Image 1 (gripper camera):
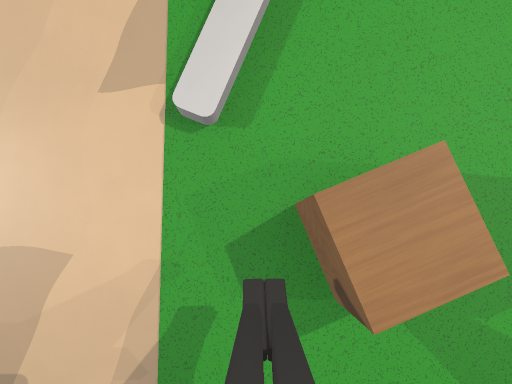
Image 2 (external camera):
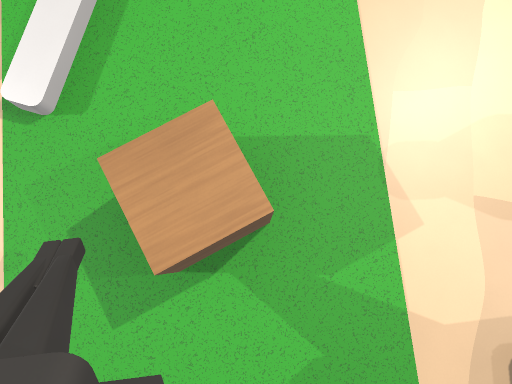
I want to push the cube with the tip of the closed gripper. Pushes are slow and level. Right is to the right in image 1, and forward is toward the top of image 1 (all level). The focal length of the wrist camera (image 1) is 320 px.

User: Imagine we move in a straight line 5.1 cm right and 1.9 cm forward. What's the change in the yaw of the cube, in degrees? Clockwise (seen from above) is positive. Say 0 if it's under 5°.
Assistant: 0

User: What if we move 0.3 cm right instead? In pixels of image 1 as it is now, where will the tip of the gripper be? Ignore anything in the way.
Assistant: [271, 285]

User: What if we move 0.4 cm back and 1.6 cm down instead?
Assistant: [262, 286]
